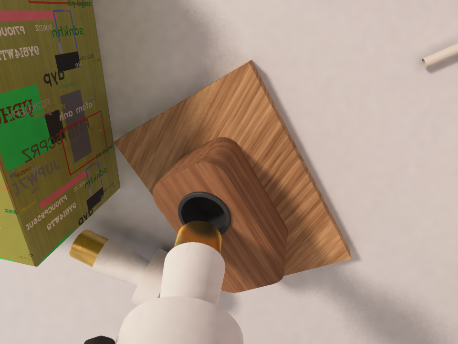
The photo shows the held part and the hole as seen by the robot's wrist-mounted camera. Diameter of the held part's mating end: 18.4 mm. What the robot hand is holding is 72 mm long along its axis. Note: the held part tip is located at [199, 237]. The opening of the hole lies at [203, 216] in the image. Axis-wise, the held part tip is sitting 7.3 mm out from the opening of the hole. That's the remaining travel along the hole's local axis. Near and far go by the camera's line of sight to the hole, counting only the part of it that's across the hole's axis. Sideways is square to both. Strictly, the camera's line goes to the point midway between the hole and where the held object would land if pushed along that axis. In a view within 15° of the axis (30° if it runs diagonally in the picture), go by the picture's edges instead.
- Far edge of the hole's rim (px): [195, 232]
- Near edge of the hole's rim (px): [211, 199]
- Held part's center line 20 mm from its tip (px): [193, 273]
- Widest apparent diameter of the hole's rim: 47 px
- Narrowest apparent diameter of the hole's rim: 36 px
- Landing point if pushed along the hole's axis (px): [204, 227]

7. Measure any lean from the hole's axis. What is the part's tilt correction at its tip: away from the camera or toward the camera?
The tip needs 6° toward the camera.

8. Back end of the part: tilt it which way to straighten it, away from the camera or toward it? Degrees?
Away from the camera, 6°

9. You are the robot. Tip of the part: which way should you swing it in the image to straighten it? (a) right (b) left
a

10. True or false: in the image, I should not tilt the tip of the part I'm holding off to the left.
True

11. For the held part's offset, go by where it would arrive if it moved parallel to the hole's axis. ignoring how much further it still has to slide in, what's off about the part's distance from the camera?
it's too far
